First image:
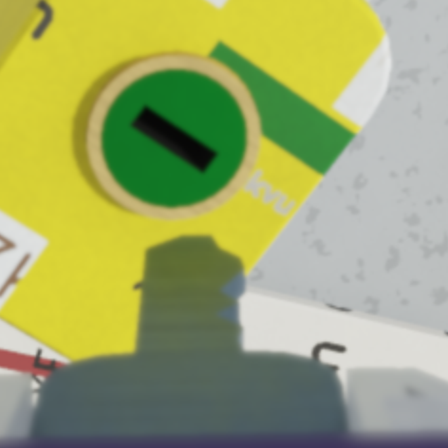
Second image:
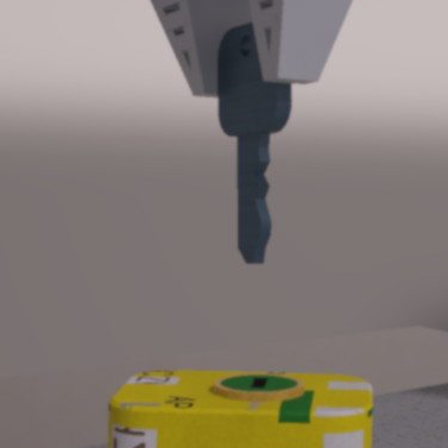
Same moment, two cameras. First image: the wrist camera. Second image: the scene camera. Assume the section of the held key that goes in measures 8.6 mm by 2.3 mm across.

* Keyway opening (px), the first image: [174, 139]
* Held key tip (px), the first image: [196, 246]
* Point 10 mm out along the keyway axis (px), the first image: [182, 174]
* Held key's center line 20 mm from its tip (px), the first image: [193, 345]
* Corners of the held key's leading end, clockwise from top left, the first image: [181, 234], [211, 234], [211, 258], [182, 258]
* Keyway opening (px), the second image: [259, 383]
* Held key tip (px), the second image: [255, 263]
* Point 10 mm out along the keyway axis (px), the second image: [260, 330]
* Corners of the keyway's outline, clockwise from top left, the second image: [254, 378], [268, 378], [264, 388], [249, 388]
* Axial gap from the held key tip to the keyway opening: 23 mm
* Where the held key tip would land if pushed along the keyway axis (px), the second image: [251, 384]
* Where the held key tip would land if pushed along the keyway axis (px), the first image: [176, 157]
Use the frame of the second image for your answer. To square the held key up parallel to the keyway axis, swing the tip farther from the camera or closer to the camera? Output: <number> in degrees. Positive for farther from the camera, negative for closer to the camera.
5
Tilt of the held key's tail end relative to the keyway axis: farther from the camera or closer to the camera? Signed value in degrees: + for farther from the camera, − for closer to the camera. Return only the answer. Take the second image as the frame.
5
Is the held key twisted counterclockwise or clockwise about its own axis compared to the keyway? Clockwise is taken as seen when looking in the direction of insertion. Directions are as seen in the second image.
Counterclockwise
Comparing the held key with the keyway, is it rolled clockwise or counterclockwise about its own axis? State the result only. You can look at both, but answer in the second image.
Counterclockwise
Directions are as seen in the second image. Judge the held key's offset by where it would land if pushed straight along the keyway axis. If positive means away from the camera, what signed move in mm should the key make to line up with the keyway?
+1 mm
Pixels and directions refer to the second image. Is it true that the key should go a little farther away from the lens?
Yes
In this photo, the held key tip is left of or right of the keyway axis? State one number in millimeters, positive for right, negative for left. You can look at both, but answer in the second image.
-2
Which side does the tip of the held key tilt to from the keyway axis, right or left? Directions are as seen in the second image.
Right
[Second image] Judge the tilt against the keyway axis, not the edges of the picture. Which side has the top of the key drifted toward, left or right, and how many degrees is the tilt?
Left, 2°
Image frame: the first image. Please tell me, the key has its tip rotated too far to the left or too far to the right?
Too far to the right.
